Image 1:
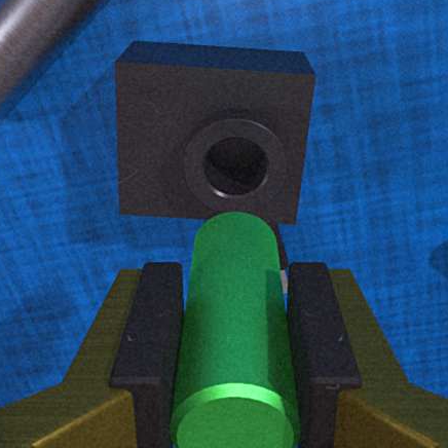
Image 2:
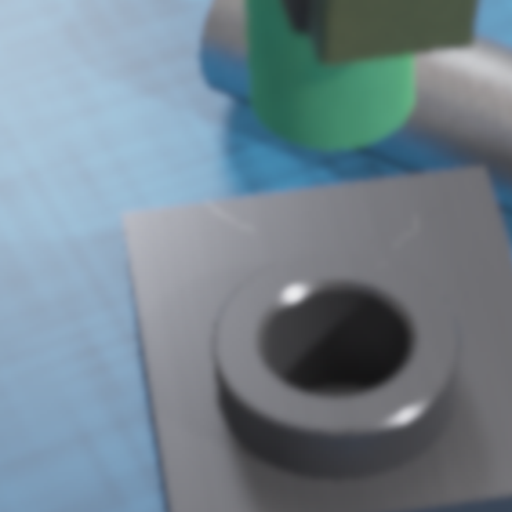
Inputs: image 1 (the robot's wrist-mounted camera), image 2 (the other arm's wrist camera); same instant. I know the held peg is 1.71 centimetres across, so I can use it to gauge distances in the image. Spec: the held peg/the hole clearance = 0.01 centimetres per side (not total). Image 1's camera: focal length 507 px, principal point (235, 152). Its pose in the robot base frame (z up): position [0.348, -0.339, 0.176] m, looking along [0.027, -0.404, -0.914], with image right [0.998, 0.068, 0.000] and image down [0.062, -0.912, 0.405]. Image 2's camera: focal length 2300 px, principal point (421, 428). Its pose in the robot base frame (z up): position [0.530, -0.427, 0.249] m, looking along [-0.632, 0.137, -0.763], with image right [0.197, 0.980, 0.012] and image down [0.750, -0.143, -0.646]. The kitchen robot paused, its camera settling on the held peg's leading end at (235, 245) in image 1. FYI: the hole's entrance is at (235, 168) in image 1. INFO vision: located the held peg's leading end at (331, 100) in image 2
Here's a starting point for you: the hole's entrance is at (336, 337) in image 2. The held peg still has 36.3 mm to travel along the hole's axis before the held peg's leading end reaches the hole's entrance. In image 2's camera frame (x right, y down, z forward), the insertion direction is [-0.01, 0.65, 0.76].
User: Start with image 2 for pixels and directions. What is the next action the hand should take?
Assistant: It's lined up and straight, so guide it straight in.
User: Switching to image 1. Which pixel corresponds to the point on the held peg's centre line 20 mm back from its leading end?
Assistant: (235, 312)
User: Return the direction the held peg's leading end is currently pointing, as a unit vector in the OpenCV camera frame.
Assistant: [0.00, -0.41, 0.91]
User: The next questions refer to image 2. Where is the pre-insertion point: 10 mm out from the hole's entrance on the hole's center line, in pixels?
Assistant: (335, 277)
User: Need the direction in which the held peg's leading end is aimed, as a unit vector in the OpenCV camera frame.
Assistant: [-0.01, 0.65, 0.76]
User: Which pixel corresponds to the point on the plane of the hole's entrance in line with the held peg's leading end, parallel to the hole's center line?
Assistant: (337, 337)
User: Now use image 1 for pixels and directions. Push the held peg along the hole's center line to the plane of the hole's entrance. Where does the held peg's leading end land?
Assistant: (235, 168)
